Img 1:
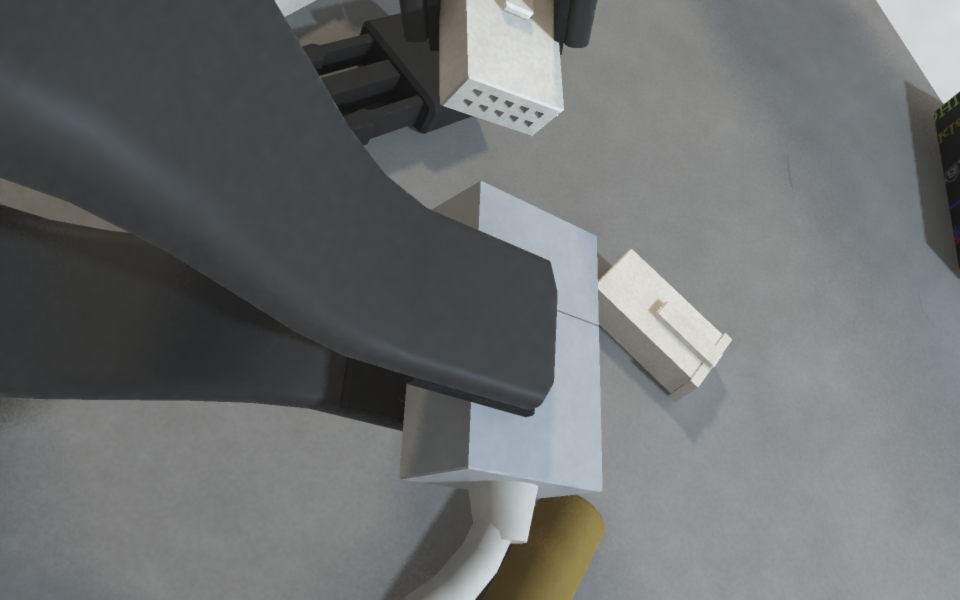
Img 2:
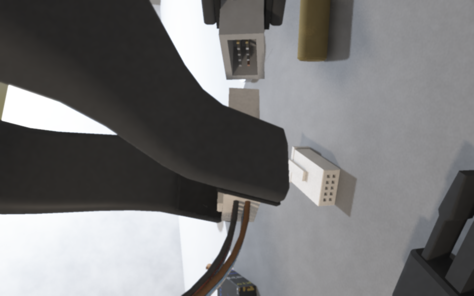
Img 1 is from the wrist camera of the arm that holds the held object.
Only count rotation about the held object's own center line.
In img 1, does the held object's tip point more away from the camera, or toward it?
toward
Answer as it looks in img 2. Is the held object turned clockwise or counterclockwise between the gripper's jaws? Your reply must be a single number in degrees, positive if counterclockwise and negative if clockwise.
32
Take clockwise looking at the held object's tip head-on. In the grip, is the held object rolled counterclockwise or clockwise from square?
clockwise
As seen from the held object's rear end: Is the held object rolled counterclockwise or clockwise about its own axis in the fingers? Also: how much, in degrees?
counterclockwise, 32 degrees
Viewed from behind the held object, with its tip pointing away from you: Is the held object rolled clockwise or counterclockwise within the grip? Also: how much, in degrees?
counterclockwise, 32 degrees
